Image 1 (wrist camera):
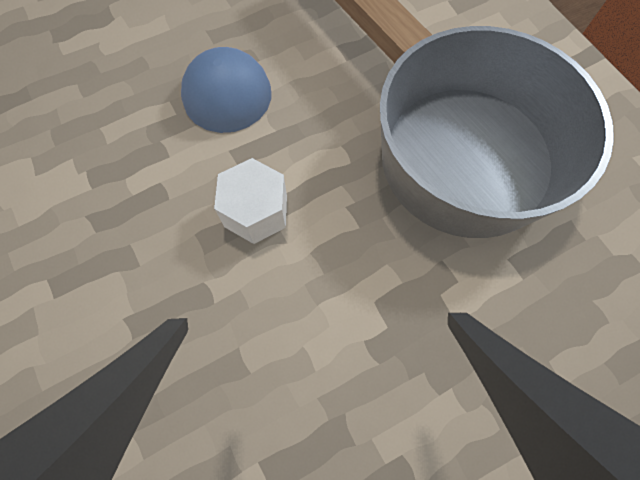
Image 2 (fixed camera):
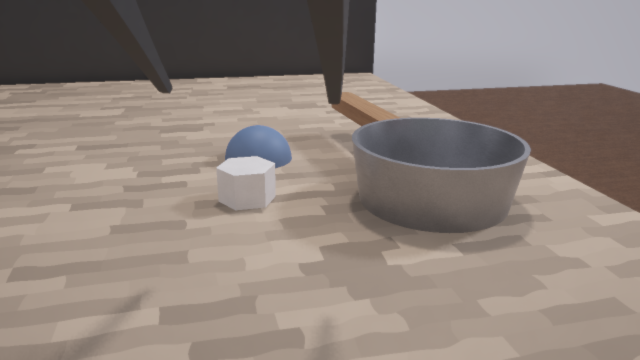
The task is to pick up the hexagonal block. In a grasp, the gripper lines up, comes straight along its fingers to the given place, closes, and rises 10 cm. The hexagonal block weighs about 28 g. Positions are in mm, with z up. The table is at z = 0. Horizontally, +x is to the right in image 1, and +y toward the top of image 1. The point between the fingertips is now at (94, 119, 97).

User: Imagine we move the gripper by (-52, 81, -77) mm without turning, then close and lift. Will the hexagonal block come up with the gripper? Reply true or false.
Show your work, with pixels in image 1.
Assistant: Open fingertips: (150, 202) and (301, 199)
Their height above the table: 20 mm
Way in: clear.
The fingers overlap it by 9 mm from their tips.
Width at the pads: 36 mm
Once gripped, the pads press on it head-on.
Weight: about 28 g
Center of mass: (252, 201)
The pads can hold that.
Answer: true

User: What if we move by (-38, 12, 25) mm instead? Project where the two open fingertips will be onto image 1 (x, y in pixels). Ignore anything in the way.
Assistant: (31, 265) and (332, 259)

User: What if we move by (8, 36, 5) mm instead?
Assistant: (216, 217) and (462, 212)

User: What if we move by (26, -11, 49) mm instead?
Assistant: (239, 334) and (639, 326)

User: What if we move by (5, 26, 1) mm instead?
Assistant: (210, 248) and (455, 243)

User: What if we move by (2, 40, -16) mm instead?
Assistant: (215, 229) and (431, 224)

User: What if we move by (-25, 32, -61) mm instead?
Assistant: (179, 278) and (353, 274)

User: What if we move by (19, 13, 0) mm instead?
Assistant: (247, 284) and (498, 279)

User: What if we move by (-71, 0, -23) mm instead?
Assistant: (15, 333) and (241, 329)
